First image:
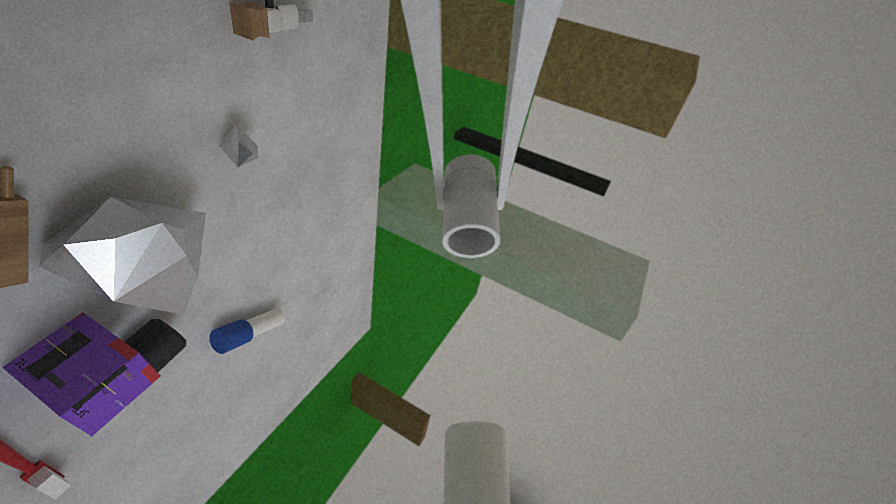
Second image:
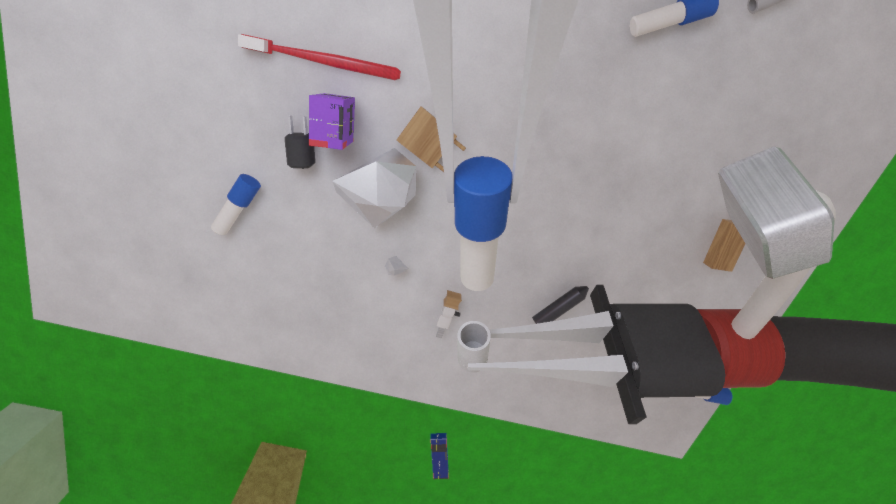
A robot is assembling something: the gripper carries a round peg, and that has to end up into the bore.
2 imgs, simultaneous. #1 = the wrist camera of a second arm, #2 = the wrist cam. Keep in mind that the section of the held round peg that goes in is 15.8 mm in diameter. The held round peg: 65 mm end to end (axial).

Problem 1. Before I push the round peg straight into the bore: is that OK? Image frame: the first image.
Yes. It's lined up and straight, so guide it straight in.
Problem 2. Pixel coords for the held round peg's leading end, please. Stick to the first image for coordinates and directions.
x=475, y=427
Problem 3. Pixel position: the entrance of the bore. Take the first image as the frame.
x=471, y=242
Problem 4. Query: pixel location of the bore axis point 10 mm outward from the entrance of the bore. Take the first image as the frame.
x=471, y=267
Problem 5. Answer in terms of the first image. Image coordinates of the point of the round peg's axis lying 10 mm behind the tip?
x=476, y=470
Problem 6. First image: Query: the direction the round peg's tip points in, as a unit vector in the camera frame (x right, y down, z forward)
[0.01, -0.83, 0.56]
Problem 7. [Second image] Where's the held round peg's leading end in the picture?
x=477, y=278
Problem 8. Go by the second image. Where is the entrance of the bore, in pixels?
x=474, y=335
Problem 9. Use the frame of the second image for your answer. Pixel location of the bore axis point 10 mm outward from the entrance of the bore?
x=474, y=327
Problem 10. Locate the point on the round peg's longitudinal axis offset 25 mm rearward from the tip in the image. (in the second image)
x=479, y=245
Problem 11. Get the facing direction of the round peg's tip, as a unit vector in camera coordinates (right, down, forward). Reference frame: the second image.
[0.02, 0.62, 0.79]
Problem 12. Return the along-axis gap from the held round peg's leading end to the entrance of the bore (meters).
0.059
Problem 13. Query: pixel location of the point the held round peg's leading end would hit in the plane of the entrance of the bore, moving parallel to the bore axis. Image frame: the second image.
x=474, y=335
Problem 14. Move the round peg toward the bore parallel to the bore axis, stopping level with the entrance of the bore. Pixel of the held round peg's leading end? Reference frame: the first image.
x=471, y=242
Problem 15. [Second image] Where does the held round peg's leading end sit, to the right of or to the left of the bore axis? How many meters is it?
0.000 m
